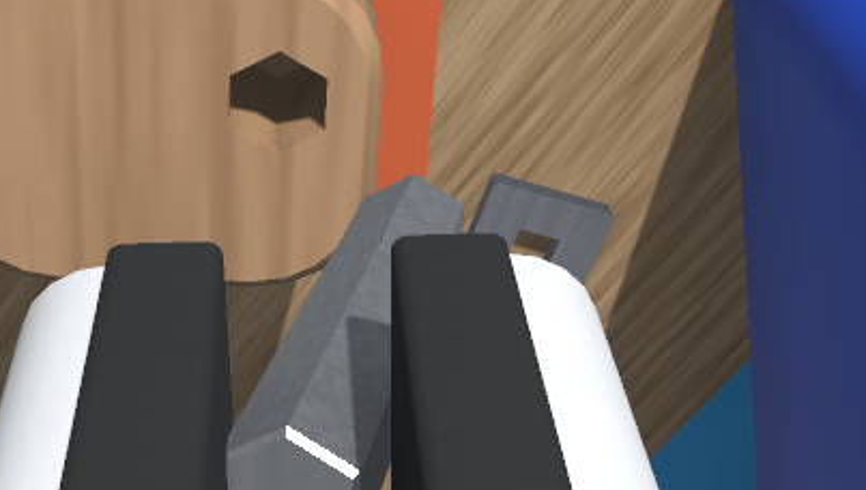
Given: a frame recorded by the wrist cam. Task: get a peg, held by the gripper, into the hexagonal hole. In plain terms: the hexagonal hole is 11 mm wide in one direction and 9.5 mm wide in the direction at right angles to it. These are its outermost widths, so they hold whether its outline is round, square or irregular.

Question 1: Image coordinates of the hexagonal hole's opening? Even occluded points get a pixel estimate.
(277, 103)
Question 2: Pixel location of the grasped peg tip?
(414, 226)
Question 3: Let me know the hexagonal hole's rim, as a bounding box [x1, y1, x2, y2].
[228, 54, 327, 150]
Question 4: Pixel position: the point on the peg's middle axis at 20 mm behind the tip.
(368, 325)
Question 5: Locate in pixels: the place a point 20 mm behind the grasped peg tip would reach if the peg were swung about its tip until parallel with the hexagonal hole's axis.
(436, 363)
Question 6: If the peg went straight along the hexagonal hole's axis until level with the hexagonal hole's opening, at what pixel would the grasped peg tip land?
(393, 95)
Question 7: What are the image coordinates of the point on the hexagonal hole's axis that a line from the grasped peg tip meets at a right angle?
(277, 235)
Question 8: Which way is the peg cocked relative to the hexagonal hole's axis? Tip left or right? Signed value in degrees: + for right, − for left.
13
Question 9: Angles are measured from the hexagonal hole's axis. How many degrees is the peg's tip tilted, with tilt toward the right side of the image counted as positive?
13°
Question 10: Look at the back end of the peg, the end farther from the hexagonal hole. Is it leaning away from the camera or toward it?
Toward it
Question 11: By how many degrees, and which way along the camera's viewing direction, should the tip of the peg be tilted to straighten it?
9° toward the camera
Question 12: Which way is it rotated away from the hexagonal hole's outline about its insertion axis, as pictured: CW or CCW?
CCW
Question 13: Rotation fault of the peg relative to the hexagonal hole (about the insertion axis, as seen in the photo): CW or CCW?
CCW
